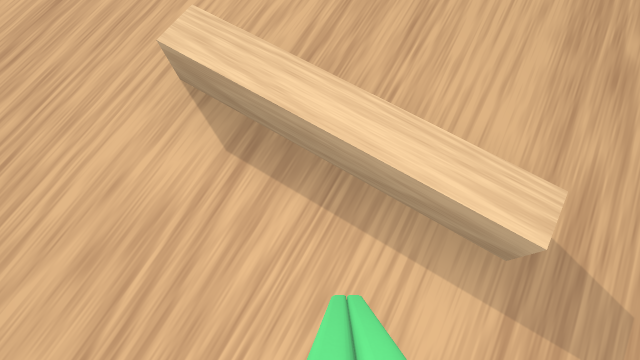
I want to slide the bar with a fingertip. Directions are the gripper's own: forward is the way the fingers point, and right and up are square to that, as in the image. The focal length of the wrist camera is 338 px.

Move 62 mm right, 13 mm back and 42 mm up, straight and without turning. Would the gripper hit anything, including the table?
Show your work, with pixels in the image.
Path of the gripper's tip: (346, 299) to (553, 202)
Height above the table: 20 mm to 55 mm
Nothing is in the way.
Answer: No

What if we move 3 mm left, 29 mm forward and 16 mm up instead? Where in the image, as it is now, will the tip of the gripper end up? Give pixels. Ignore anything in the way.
(335, 230)

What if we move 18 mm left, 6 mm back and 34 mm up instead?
(296, 220)

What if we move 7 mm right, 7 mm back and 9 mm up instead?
(368, 288)
